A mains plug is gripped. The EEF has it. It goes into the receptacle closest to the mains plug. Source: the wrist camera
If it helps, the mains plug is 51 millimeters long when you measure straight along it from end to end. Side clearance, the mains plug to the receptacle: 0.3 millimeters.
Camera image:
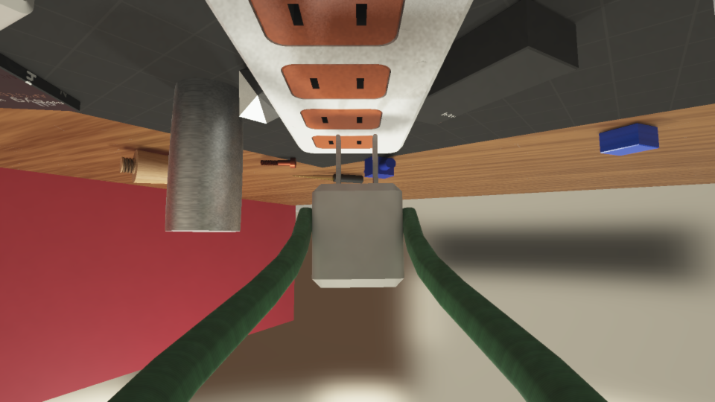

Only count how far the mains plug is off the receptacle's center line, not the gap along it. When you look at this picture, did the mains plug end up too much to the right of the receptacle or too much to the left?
right
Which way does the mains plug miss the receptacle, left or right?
right
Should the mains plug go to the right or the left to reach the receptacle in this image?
The left
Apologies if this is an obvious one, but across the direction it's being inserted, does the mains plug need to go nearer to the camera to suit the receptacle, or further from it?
further
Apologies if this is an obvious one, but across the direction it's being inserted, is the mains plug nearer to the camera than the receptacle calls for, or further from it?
nearer
